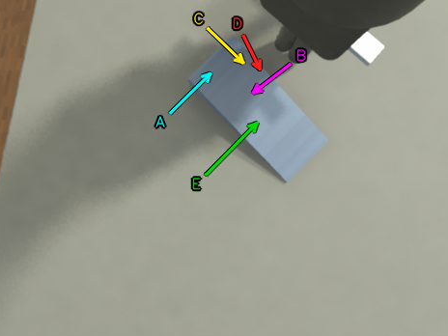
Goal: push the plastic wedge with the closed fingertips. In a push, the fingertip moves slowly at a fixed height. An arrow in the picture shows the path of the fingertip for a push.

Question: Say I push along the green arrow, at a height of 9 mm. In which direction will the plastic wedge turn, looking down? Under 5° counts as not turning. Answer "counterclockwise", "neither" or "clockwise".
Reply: counterclockwise
